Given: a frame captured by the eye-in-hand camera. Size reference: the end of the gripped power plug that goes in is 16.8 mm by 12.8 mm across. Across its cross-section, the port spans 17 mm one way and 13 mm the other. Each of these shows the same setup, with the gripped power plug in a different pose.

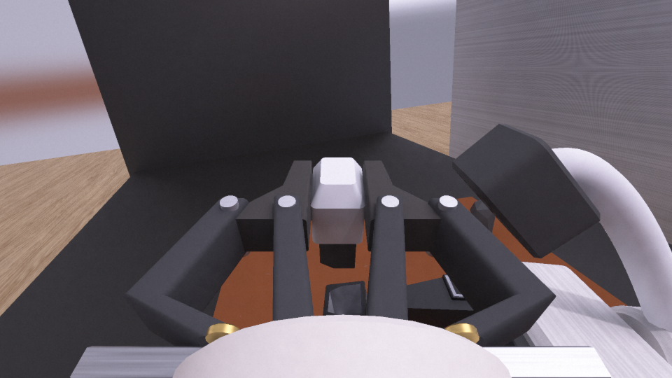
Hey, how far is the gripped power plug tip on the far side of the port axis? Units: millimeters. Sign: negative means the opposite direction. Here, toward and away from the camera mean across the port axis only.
4
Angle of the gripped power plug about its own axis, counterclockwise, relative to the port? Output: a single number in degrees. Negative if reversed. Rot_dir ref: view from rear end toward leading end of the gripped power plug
1
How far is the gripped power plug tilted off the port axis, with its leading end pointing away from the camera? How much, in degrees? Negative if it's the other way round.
19
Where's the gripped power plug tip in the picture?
(337, 250)
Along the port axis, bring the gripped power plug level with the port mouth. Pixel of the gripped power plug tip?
(345, 293)

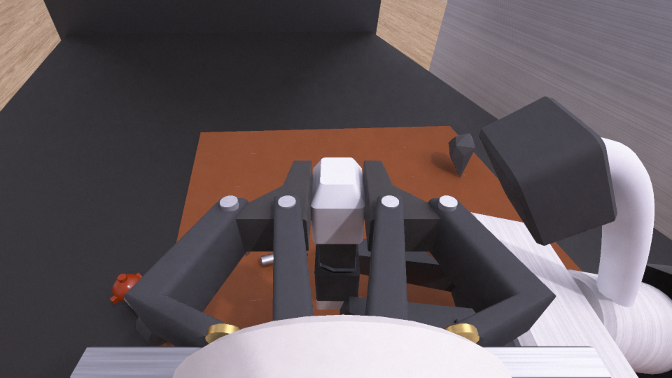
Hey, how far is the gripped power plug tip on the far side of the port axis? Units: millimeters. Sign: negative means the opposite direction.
0
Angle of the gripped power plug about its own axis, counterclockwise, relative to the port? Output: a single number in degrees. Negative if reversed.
0
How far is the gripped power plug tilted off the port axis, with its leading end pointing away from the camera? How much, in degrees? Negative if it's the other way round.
0
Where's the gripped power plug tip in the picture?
(337, 250)
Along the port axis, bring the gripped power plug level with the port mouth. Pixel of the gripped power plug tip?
(337, 253)

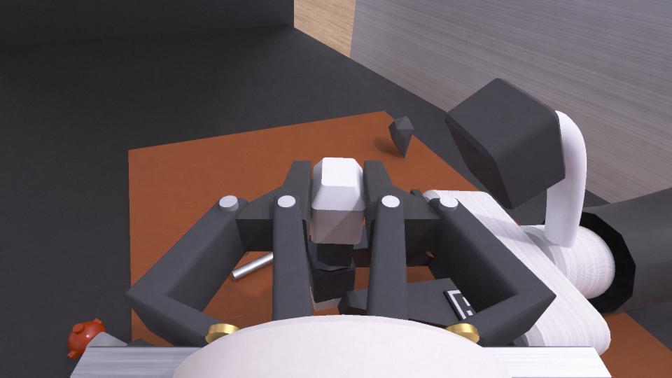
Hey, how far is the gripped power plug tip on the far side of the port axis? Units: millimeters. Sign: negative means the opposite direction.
1
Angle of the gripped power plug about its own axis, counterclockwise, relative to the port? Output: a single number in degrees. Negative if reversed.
-15
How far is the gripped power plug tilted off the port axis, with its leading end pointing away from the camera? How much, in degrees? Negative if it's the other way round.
1
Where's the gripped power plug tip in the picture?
(333, 248)
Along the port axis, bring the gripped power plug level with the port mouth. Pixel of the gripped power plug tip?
(333, 250)

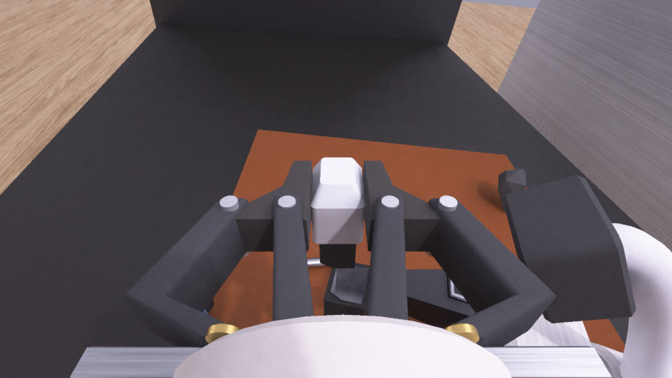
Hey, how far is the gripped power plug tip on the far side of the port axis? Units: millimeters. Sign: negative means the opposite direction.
2
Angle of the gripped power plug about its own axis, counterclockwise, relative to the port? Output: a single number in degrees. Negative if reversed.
13
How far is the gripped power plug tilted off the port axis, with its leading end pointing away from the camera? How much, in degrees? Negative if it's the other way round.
-1
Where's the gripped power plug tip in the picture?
(337, 250)
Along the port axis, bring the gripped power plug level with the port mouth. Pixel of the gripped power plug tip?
(335, 276)

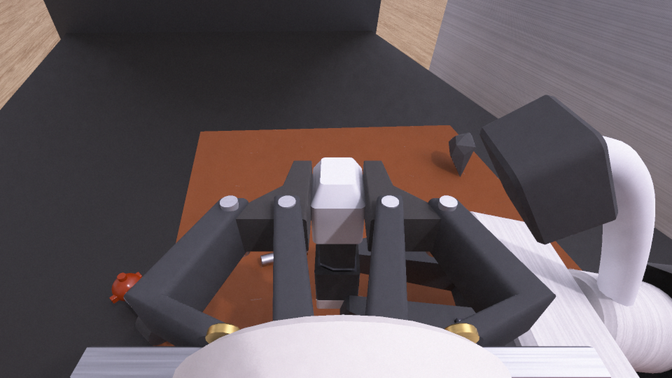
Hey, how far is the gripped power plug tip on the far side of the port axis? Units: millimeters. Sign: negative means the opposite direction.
0
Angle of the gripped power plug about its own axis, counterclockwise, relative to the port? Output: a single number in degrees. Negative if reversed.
0
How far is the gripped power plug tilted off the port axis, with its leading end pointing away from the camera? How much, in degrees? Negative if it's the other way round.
0
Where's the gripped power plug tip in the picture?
(337, 250)
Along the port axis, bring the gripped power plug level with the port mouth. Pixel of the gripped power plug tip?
(336, 252)

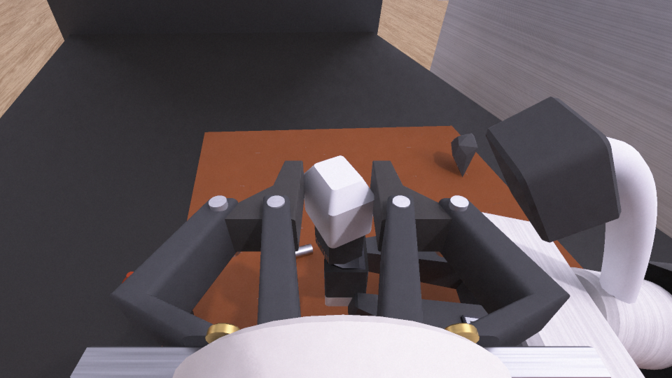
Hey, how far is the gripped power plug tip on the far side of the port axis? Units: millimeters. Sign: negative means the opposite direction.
0
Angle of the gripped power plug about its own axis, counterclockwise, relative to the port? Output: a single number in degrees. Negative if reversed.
28
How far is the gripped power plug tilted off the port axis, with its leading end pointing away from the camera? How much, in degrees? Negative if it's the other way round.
4
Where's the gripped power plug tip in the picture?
(336, 246)
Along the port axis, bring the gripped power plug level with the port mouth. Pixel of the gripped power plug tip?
(336, 250)

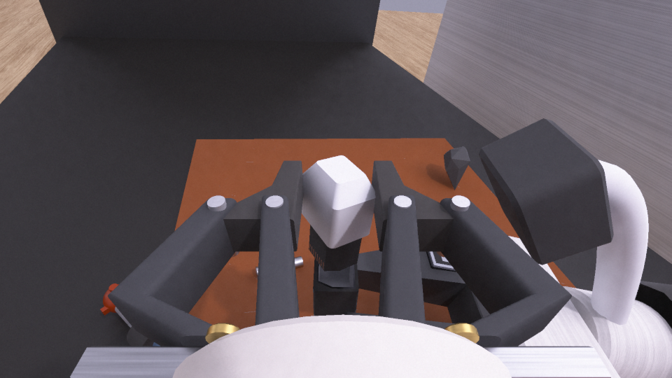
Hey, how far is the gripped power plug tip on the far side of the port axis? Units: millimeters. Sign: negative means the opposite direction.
2
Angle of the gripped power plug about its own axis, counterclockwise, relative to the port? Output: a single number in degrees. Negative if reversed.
31
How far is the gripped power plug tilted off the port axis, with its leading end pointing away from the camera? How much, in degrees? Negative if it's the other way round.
-3
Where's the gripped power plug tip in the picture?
(330, 254)
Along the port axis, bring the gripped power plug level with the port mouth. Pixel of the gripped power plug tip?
(330, 264)

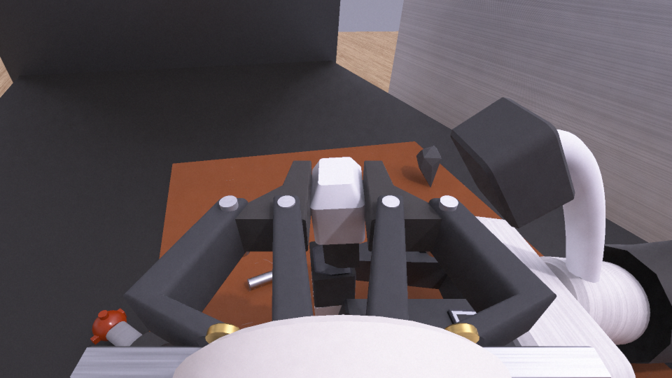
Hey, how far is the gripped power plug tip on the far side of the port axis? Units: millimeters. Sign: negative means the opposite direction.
-2
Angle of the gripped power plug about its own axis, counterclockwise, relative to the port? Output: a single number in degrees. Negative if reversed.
-7
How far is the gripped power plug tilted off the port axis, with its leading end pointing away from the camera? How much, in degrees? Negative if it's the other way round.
5
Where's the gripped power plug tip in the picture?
(341, 250)
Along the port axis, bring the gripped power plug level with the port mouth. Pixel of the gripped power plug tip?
(341, 261)
